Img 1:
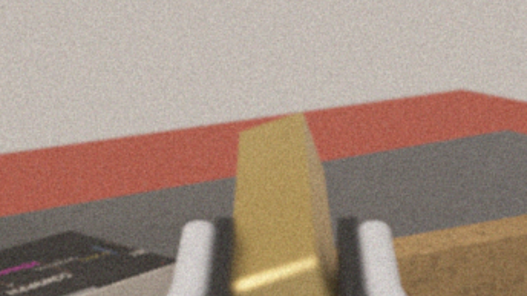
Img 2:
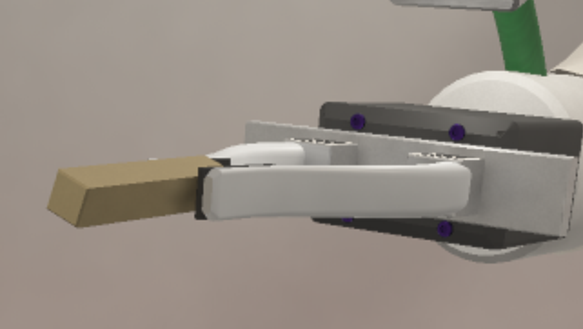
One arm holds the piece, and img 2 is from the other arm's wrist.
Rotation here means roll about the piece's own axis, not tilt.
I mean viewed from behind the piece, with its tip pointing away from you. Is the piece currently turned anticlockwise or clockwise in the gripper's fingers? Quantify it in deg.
19 degrees anticlockwise
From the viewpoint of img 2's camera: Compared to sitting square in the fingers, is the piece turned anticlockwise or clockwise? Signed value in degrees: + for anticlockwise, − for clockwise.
-19
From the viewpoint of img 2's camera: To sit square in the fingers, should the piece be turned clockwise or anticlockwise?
anticlockwise
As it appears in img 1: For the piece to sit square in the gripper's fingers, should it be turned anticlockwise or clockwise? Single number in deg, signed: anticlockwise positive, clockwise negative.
-19
